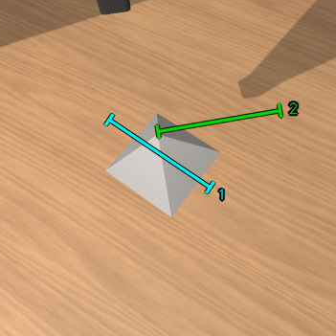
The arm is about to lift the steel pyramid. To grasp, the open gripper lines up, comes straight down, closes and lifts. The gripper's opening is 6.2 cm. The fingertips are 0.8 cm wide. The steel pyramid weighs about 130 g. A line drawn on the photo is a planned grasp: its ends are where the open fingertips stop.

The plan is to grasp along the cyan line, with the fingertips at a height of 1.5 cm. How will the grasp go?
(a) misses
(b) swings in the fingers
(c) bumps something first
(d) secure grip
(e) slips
e
